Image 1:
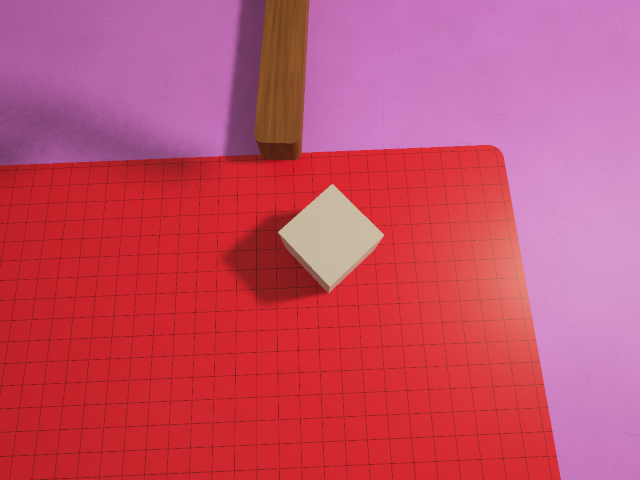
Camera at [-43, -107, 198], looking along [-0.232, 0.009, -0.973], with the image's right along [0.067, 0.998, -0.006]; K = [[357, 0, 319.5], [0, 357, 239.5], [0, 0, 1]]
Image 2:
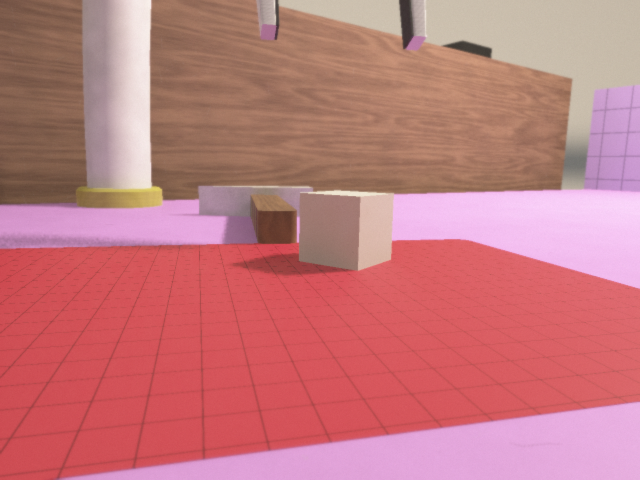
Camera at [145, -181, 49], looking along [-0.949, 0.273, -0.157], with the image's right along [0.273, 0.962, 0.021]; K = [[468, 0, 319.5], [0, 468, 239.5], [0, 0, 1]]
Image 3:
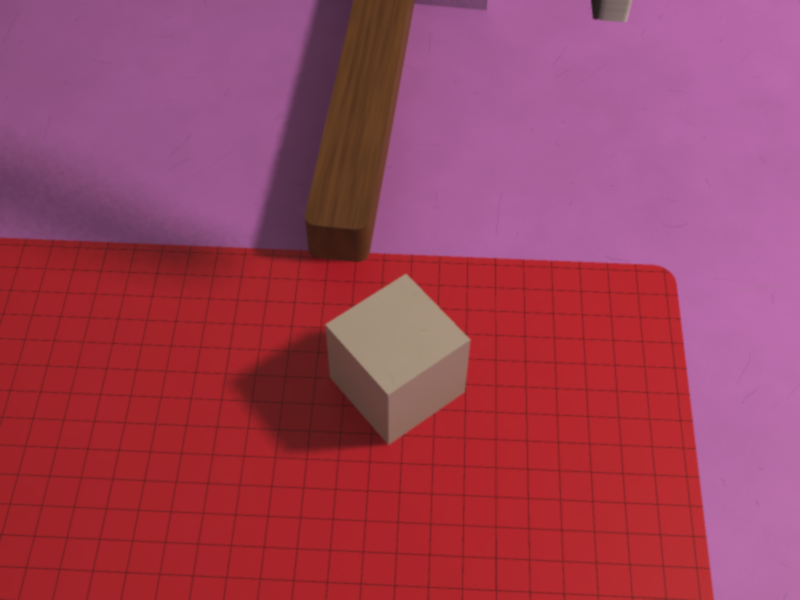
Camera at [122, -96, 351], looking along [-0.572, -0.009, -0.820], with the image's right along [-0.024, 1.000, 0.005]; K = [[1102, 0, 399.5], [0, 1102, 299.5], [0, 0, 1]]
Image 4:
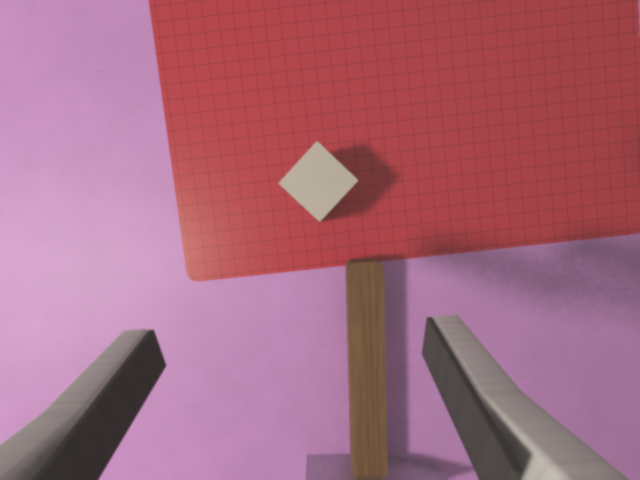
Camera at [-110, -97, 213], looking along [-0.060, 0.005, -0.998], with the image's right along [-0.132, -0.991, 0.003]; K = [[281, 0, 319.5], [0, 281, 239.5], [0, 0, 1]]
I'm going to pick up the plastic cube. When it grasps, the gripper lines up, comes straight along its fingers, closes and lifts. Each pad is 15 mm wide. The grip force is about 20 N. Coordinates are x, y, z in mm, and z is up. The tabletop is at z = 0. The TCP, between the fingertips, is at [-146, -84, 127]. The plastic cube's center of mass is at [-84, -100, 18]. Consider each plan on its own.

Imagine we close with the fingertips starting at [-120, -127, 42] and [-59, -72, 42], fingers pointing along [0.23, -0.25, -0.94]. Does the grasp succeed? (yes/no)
no

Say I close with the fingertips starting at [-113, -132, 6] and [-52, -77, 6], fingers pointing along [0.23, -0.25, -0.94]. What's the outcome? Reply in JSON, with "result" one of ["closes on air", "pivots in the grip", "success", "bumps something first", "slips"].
{"result": "success"}

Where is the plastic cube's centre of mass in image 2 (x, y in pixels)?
[346, 227]
